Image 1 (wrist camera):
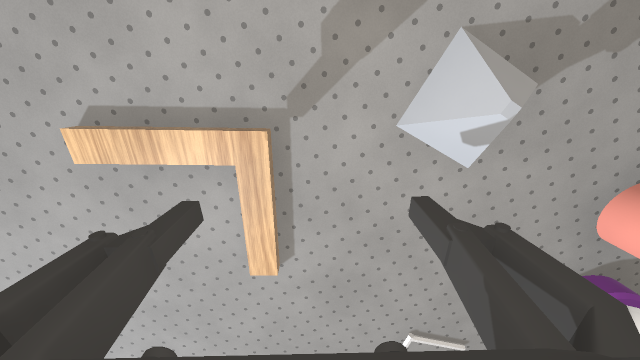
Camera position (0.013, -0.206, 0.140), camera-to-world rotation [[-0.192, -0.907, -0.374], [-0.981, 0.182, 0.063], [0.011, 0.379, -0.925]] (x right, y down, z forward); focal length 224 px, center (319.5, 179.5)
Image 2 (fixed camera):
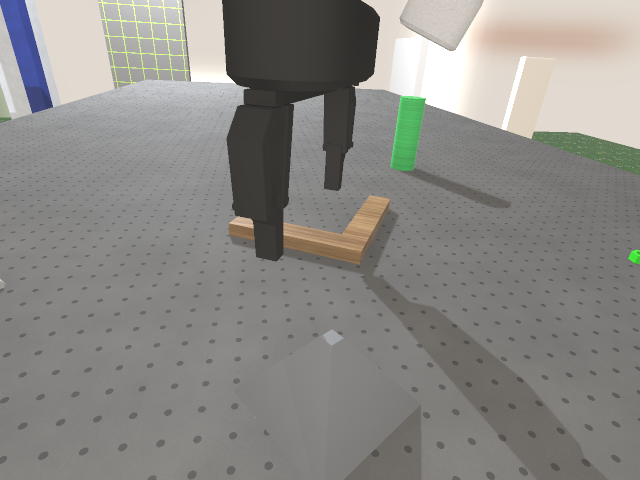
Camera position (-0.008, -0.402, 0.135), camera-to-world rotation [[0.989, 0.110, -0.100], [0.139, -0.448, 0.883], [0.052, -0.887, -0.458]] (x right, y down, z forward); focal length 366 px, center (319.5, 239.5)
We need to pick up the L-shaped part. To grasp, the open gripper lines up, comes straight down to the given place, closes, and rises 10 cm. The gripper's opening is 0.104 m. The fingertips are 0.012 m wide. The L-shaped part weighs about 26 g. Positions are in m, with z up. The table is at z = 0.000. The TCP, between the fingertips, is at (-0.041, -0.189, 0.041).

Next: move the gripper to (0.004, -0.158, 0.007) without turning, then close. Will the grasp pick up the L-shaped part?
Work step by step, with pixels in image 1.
Open fingertips: (148, 124) and (330, 120)
Their height above the table: 0.007 m
Way in: a finger hits the L-shaped part at (132, 134).
Answer: No.

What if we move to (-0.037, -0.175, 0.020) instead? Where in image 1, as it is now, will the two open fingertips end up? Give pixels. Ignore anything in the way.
(193, 190) and (371, 186)

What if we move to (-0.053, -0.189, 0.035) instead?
(216, 223) and (405, 219)
